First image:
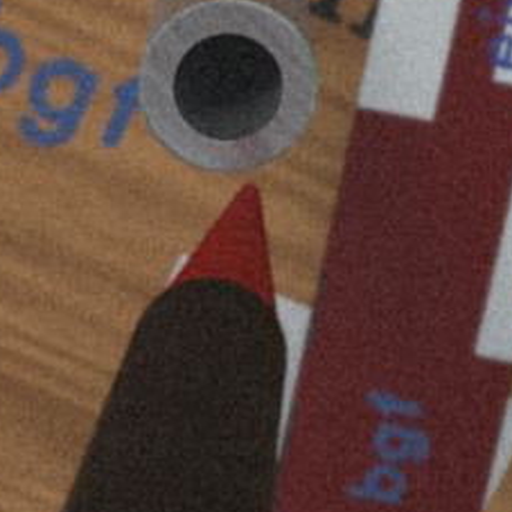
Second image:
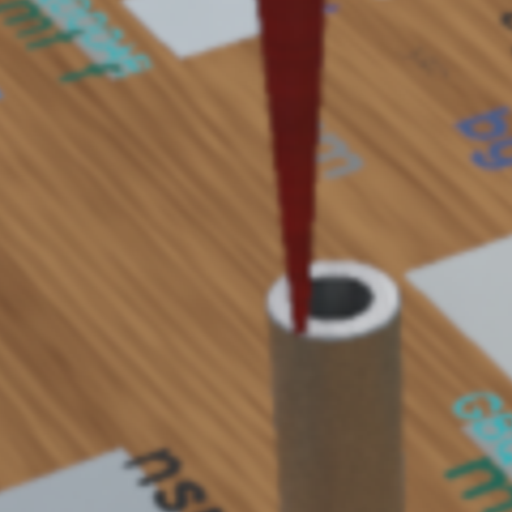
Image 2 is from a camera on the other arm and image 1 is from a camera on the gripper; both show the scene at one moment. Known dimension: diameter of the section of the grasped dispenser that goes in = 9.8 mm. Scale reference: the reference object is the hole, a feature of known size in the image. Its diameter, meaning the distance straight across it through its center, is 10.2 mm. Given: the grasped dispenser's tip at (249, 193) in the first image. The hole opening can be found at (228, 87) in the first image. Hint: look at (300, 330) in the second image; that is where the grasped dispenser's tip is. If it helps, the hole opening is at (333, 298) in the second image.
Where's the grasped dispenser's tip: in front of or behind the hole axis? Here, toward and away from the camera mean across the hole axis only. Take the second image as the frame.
in front
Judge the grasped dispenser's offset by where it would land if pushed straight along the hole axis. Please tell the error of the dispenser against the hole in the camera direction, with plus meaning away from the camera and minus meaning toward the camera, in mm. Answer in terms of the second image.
-8.9 mm
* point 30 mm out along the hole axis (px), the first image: (224, 181)
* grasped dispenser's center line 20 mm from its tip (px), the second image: (296, 177)
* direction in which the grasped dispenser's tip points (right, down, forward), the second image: [-0.01, 0.78, 0.63]
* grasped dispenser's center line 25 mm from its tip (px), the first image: (234, 253)
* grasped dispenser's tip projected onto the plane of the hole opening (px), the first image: (249, 187)
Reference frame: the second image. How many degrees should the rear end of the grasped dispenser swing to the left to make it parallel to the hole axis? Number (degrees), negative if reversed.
1.2
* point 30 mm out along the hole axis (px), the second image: (324, 80)
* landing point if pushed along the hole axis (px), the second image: (301, 342)
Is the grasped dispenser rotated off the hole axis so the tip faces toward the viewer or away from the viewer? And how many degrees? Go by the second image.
toward, 6.4°
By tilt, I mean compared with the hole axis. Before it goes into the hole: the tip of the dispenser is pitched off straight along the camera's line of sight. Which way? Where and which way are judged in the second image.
Toward the lens
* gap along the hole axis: 1.6 mm
